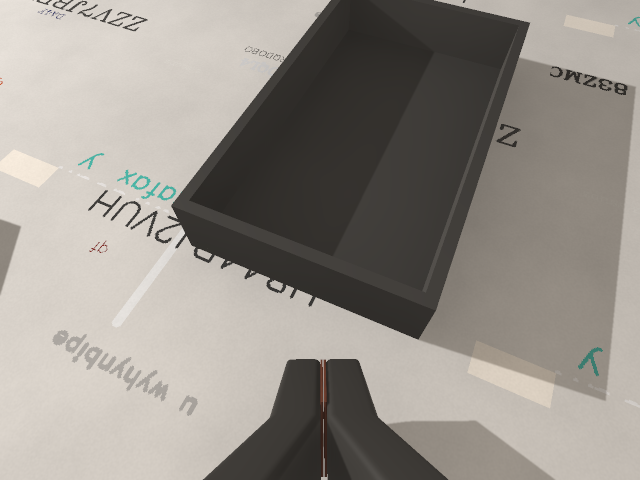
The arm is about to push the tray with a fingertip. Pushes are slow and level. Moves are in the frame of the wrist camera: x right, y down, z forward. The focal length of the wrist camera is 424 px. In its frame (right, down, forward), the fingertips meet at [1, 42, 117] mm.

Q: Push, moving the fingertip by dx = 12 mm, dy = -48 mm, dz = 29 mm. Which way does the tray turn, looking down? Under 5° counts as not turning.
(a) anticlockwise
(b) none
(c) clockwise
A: b
